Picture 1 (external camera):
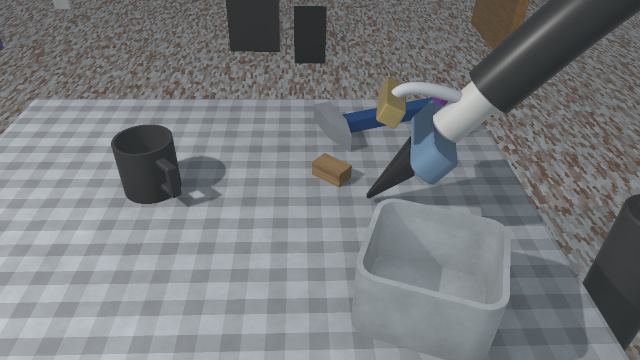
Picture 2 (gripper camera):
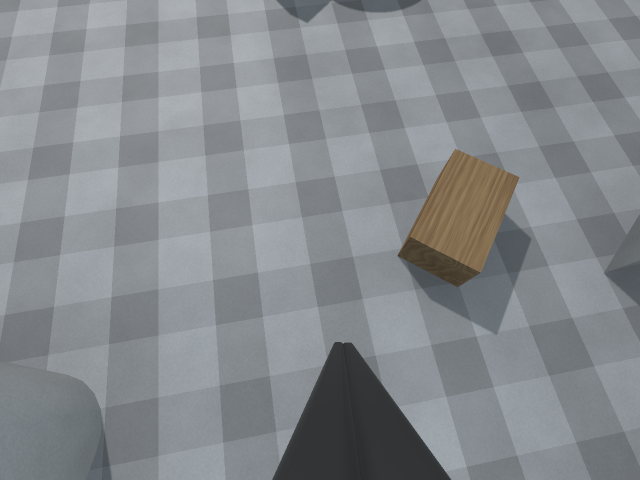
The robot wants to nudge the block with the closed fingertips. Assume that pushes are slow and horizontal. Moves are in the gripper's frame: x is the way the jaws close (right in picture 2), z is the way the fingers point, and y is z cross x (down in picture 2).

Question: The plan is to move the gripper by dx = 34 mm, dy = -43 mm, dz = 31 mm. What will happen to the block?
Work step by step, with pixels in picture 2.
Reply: The push goes from [342, 346] to [421, 220].
In picture 2, it goes mostly up.
The center of mass is at [456, 217].
The push's line passes left of the center of mass.
Pushing up, left of the center of mass, turns it clockwise.
Answer: It slides, and turns clockwise by about 15° (seen from above).

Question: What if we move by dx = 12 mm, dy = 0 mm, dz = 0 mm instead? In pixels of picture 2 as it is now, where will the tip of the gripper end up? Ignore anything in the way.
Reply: [374, 347]
